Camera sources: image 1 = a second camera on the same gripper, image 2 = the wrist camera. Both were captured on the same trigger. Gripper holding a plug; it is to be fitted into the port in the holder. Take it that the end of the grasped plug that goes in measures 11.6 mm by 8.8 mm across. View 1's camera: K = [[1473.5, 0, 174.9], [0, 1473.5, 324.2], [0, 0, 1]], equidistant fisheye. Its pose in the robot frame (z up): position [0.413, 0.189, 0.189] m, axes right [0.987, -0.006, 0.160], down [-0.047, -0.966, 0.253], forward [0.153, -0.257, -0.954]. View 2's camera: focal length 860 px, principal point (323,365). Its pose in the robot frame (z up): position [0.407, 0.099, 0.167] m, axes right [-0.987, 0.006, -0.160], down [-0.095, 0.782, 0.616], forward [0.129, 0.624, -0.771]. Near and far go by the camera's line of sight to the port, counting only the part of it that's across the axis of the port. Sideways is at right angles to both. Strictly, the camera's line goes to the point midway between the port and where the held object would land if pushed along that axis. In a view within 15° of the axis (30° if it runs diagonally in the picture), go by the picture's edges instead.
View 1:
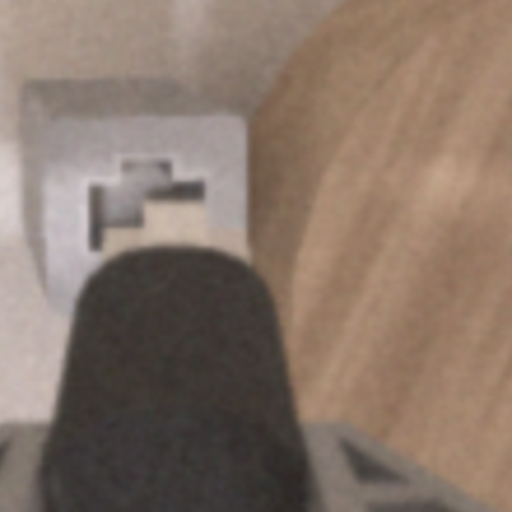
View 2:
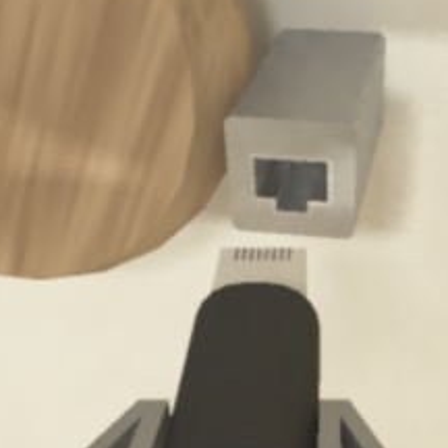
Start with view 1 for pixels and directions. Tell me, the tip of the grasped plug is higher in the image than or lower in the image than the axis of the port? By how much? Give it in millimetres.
Higher, 0.5 mm
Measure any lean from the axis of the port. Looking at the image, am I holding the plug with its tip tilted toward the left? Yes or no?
No
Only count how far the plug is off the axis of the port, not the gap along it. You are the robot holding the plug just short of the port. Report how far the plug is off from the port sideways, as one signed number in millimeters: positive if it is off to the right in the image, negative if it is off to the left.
-1.2 mm
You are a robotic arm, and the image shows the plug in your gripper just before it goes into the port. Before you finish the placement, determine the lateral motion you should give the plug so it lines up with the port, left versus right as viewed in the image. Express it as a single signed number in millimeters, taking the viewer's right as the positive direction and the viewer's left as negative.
+1.2 mm
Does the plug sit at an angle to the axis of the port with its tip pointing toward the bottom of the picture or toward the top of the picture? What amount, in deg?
Up, 5°
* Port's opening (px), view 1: (147,215)
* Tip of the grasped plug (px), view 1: (175,264)
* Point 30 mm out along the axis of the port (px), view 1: (198,282)
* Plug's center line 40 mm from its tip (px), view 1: (175,465)
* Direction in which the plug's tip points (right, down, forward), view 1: [0.00, -0.33, 0.94]
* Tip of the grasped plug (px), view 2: (264,268)
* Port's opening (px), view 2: (291,180)
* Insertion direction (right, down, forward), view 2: [0.16, -0.62, 0.77]
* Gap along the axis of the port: 25.7 mm
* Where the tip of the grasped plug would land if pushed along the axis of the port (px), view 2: (298,183)
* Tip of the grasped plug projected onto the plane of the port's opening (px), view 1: (134,210)
